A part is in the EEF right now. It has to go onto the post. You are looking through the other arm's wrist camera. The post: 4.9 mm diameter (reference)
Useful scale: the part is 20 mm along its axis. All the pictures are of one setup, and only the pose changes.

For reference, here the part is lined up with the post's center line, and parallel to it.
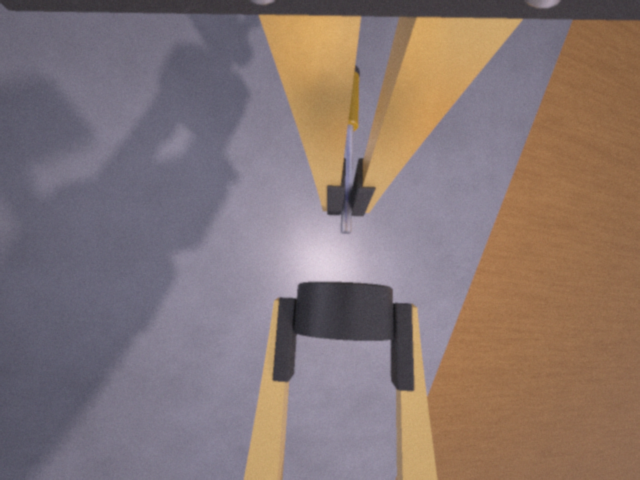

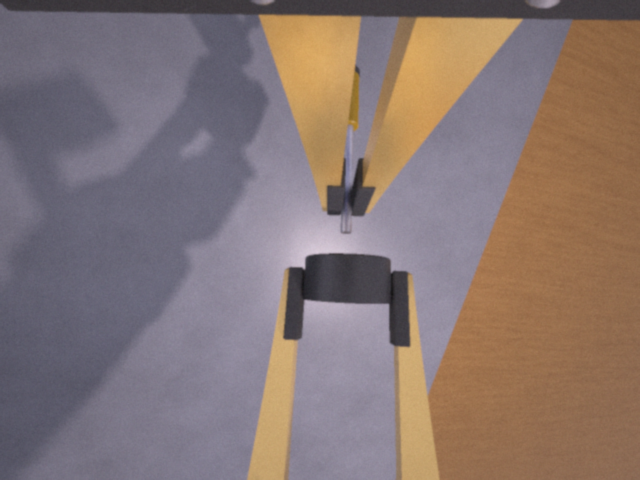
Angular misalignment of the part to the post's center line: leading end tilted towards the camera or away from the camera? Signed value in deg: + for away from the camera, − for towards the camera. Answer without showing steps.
-4.2
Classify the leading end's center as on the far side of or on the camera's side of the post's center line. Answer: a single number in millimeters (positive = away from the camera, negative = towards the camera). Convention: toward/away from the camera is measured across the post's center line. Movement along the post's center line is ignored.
+10.2
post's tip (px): [345, 232]

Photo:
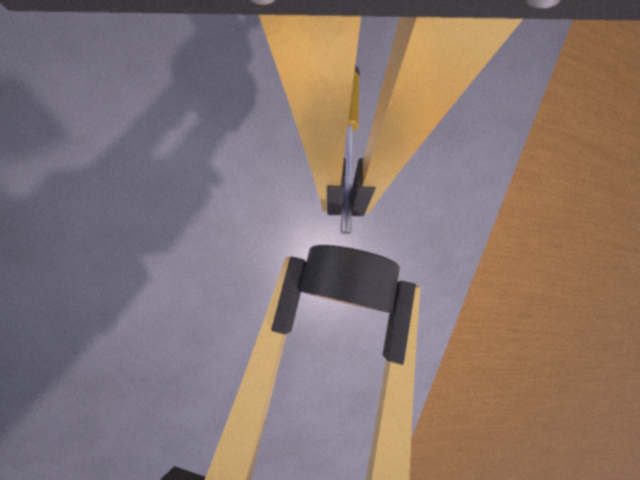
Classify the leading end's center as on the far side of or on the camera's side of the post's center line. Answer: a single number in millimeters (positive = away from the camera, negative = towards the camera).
+1.3
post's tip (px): [345, 232]

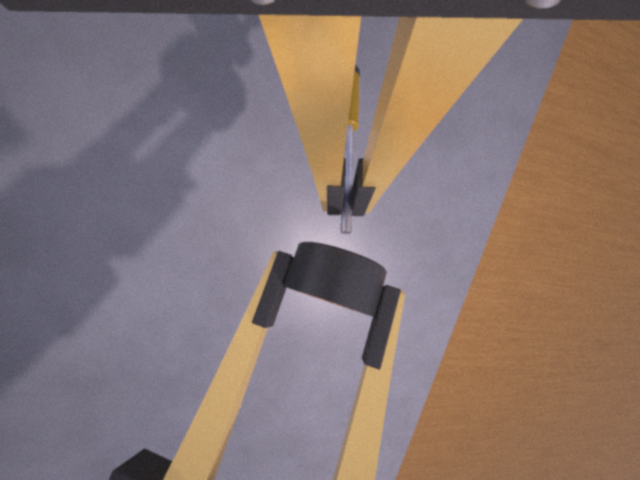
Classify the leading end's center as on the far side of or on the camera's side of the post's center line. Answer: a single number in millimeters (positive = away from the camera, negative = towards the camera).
+0.1
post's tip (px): [345, 232]

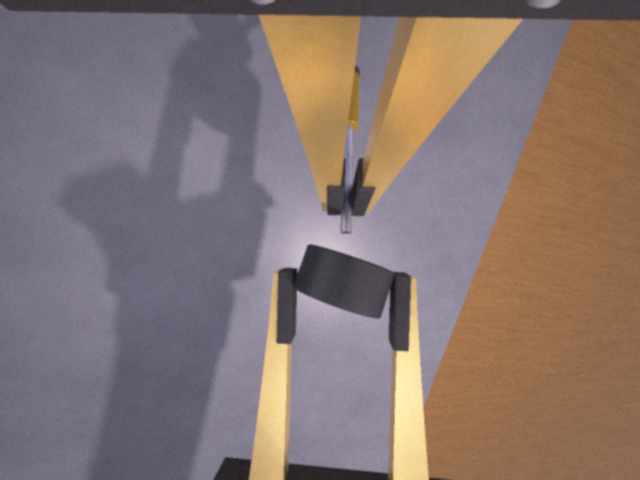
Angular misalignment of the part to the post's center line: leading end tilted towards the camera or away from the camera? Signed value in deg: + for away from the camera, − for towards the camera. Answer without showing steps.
-7.0
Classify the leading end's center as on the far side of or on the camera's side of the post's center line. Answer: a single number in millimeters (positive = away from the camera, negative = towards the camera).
+1.9
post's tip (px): [345, 232]
